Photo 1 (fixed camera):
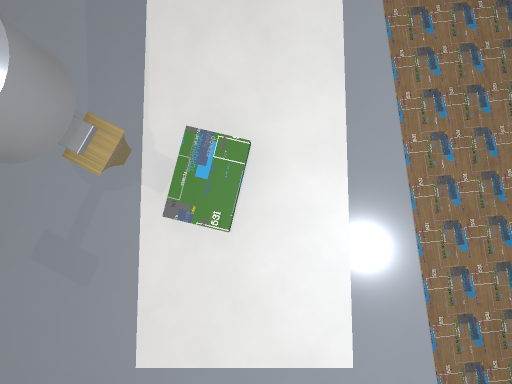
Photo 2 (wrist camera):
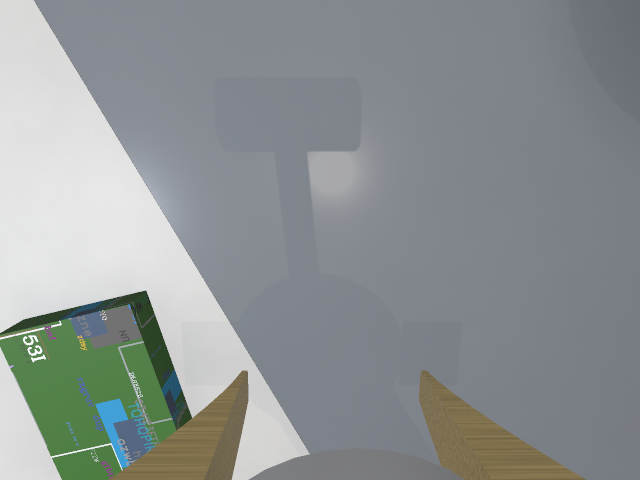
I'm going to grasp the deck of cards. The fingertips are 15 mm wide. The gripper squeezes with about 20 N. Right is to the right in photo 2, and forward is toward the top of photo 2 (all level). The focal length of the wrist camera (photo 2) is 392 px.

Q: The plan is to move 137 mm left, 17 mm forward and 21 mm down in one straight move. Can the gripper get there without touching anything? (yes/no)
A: no
